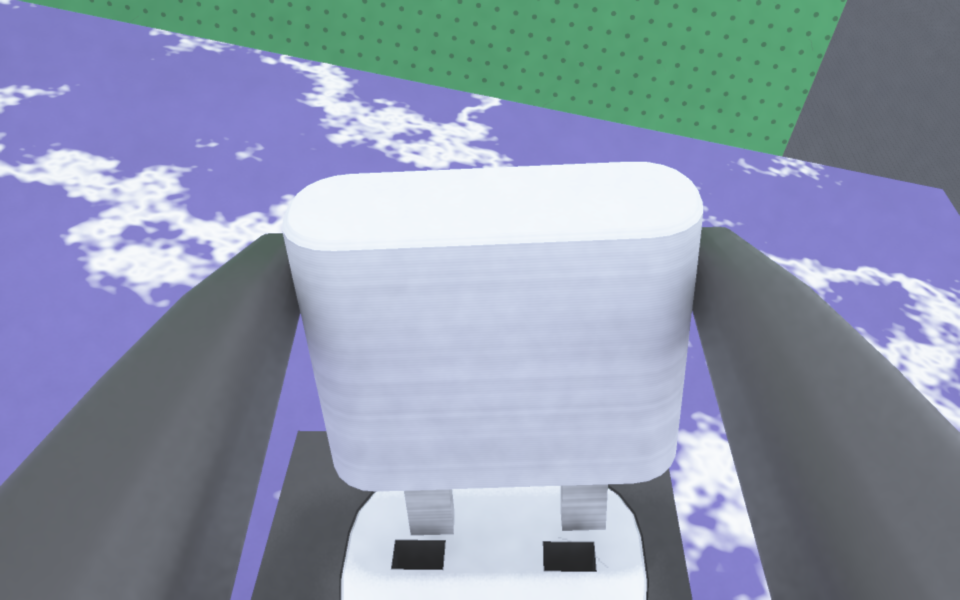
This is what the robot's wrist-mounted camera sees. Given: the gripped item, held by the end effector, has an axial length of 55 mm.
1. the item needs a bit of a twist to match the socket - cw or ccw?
cw
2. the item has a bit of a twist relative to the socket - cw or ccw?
ccw
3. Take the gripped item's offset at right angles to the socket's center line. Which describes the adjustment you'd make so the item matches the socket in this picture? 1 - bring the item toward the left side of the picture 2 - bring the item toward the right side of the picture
1
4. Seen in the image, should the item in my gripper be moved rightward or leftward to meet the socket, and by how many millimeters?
Leftward, 2 mm
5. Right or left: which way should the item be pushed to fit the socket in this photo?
It should be pushed to the left.
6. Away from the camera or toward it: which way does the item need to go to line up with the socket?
toward
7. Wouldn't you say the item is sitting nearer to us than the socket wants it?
No
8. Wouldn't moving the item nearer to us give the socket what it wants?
Yes
